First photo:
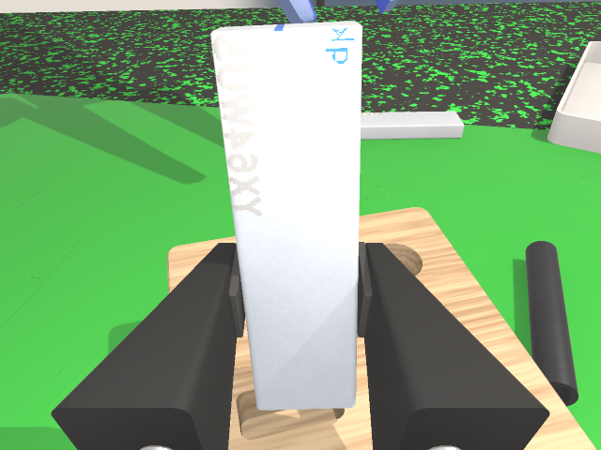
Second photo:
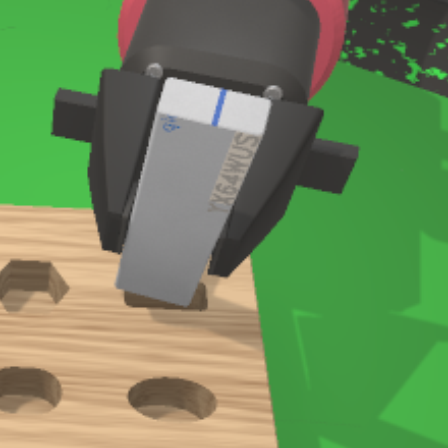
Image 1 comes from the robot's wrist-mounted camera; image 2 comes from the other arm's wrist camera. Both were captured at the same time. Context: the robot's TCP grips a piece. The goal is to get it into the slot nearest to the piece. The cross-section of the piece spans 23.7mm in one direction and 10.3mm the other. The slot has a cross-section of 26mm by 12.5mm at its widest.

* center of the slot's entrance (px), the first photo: (290,405)
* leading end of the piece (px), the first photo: (306,393)
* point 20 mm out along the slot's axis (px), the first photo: (288,361)
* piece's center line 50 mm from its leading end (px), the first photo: (296,209)
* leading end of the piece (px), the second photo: (154,283)
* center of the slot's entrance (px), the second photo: (165,294)
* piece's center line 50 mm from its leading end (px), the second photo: (185,191)
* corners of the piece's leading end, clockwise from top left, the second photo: (121,260), (195,279), (188,307), (113,288)
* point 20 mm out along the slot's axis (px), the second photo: (177,249)
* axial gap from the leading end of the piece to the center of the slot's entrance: 4 mm
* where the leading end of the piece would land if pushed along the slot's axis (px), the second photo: (152,293)
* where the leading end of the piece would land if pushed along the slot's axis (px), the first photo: (305,401)
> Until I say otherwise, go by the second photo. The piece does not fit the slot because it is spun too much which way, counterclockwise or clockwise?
clockwise
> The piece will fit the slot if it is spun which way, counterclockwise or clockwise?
counterclockwise
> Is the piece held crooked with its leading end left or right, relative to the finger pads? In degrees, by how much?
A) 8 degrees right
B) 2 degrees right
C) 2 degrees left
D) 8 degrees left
C
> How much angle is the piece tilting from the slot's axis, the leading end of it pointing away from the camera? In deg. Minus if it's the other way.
14
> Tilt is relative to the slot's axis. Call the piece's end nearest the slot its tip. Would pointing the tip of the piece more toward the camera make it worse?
No
